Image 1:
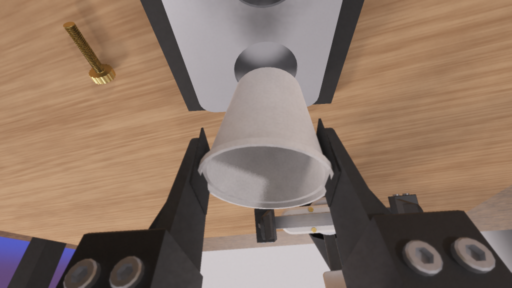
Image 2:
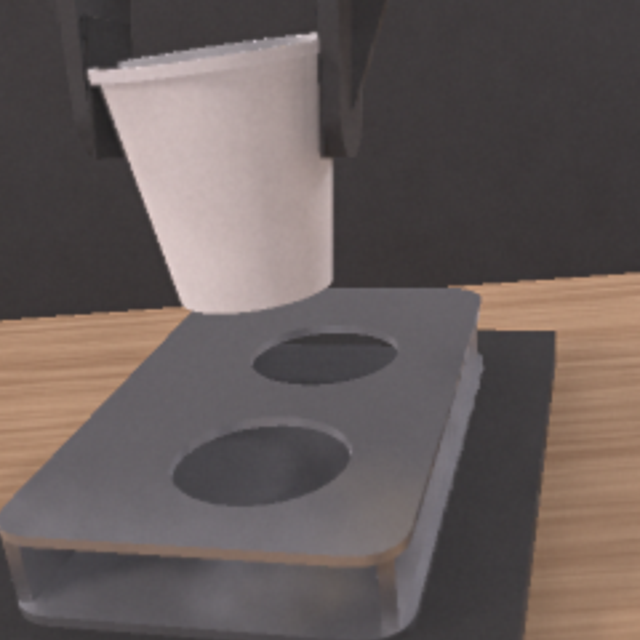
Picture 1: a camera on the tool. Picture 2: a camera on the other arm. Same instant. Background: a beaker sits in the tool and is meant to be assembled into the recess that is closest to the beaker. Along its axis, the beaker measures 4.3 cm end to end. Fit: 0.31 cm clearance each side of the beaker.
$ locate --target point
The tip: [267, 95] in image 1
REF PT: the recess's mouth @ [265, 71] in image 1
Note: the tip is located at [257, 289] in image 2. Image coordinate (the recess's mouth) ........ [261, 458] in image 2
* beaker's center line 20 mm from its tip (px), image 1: [266, 130]
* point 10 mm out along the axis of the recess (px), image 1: [266, 83]
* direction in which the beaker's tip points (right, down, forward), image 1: [0.06, -0.81, 0.59]
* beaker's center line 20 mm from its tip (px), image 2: [238, 182]
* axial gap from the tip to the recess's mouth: 30.2 mm
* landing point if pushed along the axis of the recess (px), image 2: [275, 431]
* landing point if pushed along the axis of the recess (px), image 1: [264, 54]

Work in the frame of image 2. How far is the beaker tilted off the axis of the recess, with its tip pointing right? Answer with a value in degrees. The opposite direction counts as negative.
3

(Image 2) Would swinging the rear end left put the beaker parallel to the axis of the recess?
no

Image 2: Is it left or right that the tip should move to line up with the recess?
left

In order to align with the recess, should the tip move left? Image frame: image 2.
yes

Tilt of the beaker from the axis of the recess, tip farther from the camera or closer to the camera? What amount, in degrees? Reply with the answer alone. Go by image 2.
4 degrees closer

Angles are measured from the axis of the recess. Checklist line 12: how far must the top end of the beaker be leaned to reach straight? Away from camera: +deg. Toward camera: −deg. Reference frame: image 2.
-4°

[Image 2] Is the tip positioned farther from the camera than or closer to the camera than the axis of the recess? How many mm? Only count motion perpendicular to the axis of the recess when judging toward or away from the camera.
10.1 mm farther

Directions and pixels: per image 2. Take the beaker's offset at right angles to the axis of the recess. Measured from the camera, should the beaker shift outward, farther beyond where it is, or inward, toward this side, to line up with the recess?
Inward
